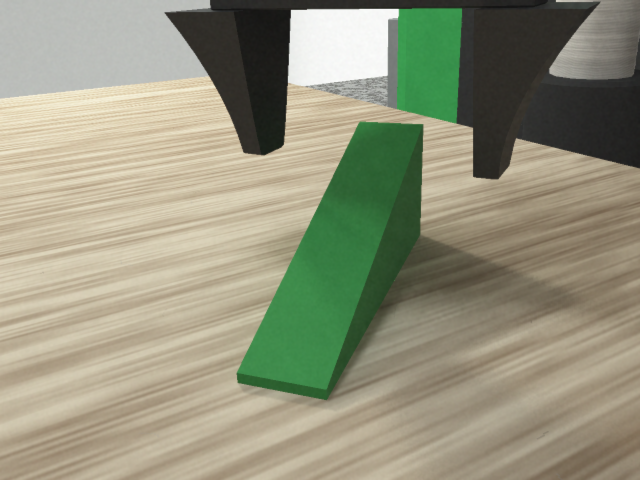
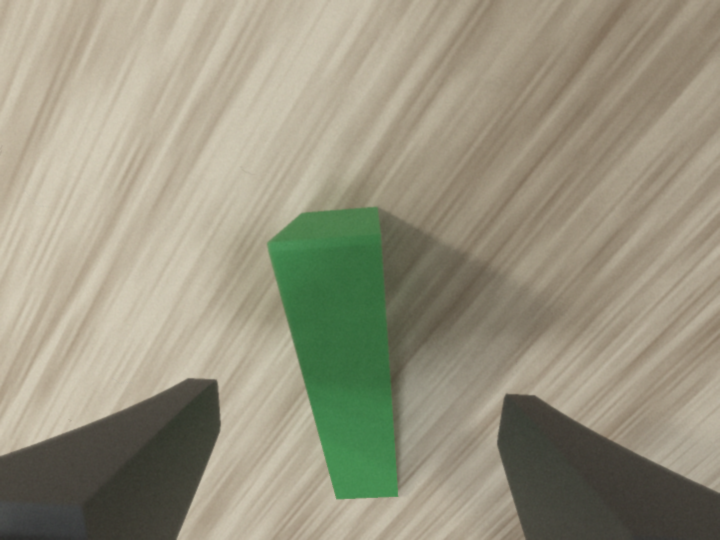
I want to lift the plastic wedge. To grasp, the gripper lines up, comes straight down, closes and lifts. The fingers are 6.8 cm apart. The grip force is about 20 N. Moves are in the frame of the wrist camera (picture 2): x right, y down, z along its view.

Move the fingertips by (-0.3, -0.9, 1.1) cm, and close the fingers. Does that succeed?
Yes

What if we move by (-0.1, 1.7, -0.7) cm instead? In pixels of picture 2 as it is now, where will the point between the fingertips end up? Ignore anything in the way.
(353, 497)

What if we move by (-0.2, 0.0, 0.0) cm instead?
(349, 411)
